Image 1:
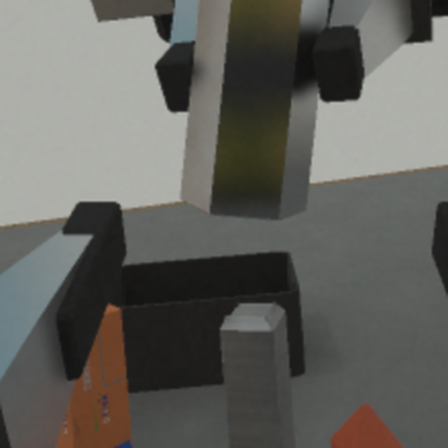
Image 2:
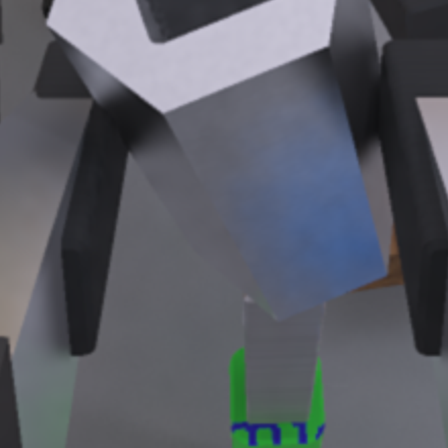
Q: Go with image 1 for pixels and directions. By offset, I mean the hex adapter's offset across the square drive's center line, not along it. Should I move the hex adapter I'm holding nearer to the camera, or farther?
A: I should move it nearer.

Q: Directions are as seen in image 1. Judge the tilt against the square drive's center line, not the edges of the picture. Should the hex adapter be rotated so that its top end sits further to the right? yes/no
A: no
